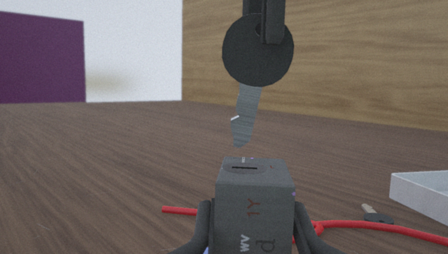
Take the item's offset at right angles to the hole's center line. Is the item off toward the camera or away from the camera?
away from the camera

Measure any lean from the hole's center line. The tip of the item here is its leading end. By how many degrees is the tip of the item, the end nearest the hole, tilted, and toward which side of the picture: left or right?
9.5° to the left

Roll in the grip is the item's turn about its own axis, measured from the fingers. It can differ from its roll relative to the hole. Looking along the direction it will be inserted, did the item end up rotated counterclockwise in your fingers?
No

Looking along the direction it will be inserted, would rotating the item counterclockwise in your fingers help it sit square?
Yes

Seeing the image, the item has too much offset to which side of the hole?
The left

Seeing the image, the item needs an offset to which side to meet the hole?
The right

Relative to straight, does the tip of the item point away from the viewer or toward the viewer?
away

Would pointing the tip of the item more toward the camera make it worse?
No

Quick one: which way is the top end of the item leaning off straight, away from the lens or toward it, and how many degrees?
Toward the lens, 12.4°
